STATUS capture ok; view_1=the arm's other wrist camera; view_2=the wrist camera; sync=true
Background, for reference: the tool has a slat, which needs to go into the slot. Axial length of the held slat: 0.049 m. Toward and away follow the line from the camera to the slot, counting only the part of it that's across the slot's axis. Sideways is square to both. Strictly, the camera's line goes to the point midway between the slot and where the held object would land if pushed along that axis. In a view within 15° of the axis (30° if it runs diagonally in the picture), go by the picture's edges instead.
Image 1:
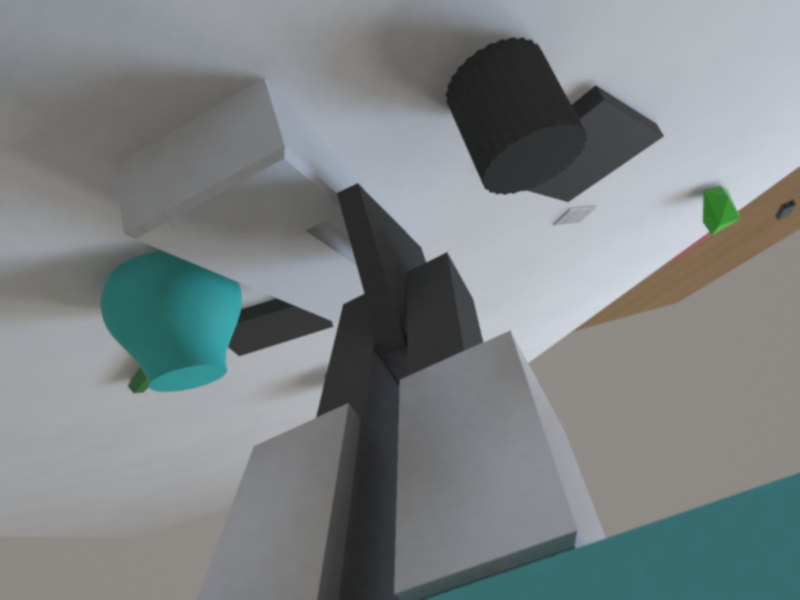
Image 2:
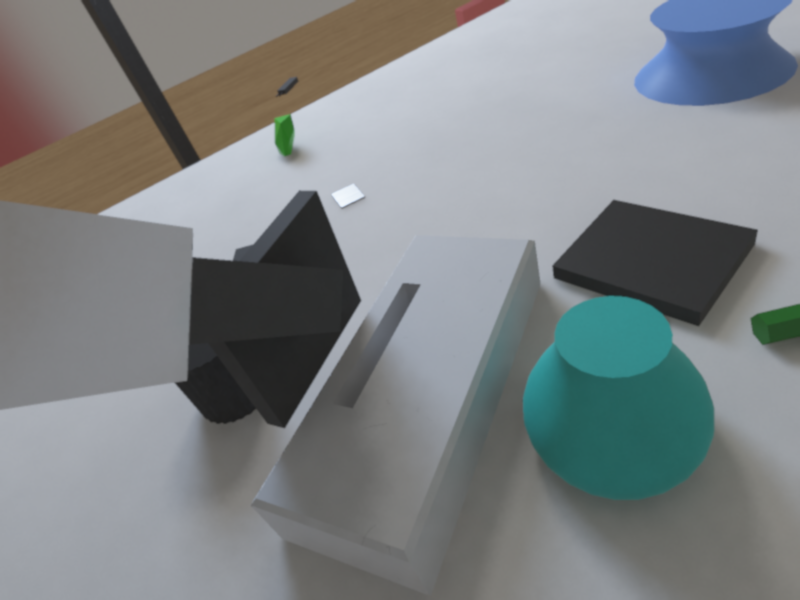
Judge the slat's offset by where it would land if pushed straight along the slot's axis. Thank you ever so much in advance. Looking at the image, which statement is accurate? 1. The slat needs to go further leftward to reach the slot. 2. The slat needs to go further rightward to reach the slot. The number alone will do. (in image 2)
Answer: 2
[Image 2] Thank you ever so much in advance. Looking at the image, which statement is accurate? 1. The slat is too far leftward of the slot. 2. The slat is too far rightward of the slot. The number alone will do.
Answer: 1
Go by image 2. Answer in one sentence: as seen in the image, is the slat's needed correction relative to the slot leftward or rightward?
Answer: Its needed correction is rightward.
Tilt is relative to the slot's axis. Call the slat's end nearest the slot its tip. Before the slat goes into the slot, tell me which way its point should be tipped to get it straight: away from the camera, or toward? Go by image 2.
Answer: Toward
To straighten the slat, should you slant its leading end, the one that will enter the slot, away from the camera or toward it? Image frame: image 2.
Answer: toward
